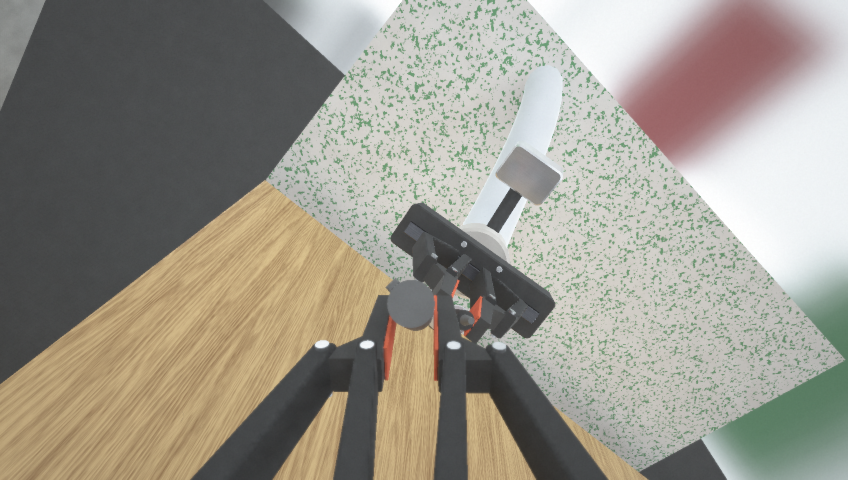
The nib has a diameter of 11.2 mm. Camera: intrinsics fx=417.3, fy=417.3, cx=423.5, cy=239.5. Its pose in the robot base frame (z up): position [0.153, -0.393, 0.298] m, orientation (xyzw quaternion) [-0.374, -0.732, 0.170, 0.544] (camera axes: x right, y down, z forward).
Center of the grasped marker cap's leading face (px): (415, 313)
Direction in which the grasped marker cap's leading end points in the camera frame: [0.01, 0.23, 0.97]
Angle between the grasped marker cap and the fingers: 32°
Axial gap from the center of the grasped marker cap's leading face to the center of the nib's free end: 2 mm
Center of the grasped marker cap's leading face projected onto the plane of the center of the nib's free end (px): (414, 313)

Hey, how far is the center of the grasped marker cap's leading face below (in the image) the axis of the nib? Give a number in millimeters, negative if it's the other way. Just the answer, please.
-1

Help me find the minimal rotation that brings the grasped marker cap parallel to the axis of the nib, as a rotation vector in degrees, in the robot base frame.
[-9, -6, 11]

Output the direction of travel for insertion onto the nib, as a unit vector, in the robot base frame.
[-0.80, 0.07, -0.60]

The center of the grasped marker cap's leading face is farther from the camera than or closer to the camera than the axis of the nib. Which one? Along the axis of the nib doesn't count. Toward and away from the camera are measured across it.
Closer

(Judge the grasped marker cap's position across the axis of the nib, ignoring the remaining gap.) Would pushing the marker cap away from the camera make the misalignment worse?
No

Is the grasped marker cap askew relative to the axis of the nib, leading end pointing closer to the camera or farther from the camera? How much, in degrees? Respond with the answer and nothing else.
15° farther

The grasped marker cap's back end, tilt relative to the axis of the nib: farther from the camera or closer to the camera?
Closer

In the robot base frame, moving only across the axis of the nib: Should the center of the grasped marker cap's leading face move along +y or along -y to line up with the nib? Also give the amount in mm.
24 mm +y

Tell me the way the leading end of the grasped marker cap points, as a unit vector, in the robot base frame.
[-0.82, 0.31, -0.49]
